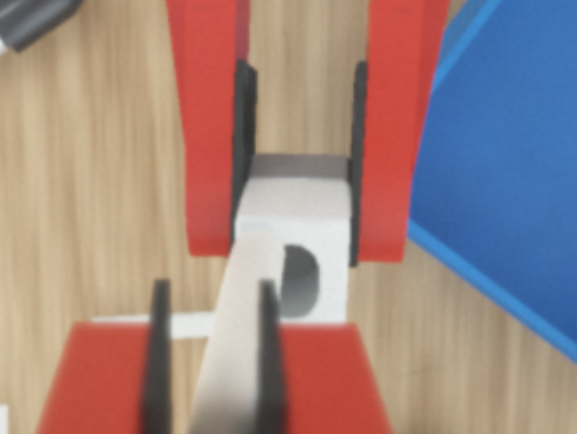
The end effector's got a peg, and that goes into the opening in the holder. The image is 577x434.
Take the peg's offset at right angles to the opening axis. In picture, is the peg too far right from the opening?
No
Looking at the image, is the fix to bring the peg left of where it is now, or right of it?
The fix is to bring it right.
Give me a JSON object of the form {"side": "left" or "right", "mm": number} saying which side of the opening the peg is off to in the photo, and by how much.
{"side": "left", "mm": 3.7}
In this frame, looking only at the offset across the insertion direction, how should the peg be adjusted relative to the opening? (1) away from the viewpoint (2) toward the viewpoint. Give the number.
1
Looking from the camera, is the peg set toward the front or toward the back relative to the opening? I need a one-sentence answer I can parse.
It is set toward the front.
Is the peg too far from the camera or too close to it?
Too close to the camera, by 1.5 mm.
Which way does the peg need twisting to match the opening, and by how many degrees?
Counterclockwise, 16°
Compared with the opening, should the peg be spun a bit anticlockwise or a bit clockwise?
anticlockwise
